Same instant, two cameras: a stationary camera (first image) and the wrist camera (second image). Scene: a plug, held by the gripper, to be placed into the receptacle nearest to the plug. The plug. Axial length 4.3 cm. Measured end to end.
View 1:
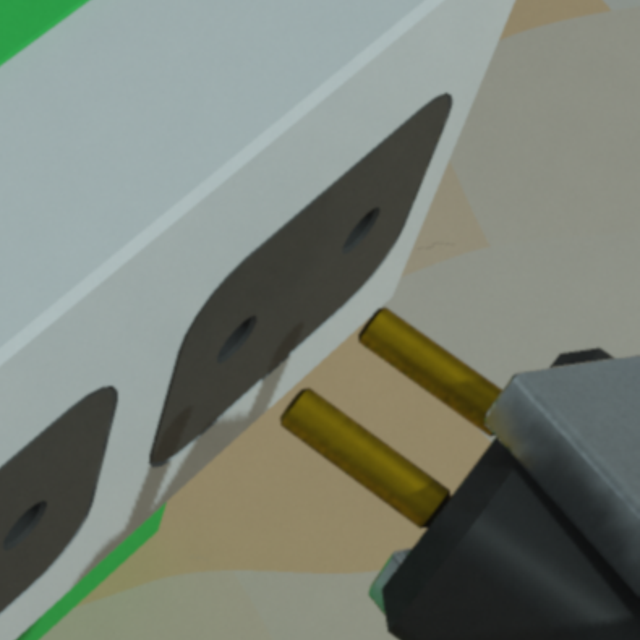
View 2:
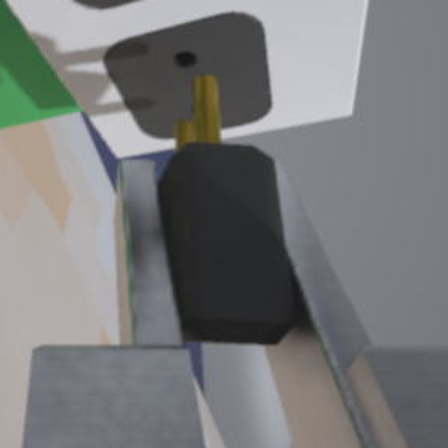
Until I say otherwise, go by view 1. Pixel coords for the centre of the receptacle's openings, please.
(300, 284)
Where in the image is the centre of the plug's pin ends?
(330, 361)
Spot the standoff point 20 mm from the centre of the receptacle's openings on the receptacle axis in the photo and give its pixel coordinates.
(469, 413)
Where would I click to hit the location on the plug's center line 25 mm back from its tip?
(558, 526)
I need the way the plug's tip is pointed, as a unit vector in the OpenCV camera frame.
[-0.76, -0.59, 0.27]
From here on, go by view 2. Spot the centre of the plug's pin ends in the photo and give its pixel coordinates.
(193, 103)
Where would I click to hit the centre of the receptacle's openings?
(192, 87)
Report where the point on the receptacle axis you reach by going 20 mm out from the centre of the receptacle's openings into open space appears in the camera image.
(205, 168)
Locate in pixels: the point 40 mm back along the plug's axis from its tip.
(204, 319)
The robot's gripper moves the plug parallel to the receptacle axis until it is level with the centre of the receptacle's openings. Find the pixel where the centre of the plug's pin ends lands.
(189, 73)
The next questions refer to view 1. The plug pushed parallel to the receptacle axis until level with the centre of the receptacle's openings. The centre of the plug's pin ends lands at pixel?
(267, 312)
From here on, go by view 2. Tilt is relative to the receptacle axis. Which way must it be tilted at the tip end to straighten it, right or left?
left
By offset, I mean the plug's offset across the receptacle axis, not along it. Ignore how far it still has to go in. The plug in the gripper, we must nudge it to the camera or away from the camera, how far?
Away from the camera, 5.0 mm.
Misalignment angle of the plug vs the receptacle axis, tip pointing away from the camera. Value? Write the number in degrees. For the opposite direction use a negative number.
-7
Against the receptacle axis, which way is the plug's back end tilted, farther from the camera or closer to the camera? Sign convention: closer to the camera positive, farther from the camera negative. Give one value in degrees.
-7
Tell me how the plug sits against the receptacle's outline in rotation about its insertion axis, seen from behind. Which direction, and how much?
Clockwise, 22 degrees
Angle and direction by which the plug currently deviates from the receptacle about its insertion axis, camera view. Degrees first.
22° clockwise
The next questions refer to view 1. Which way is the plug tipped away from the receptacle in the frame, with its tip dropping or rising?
dropping
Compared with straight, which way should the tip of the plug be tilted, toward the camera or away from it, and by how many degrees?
Away from the camera, 8°
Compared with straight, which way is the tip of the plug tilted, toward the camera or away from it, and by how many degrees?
Toward the camera, 8°
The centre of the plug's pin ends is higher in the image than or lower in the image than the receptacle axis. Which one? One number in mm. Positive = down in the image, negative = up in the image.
4.0
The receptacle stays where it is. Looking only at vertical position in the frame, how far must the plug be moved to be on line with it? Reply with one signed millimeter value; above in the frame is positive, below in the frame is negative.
+4.0 mm
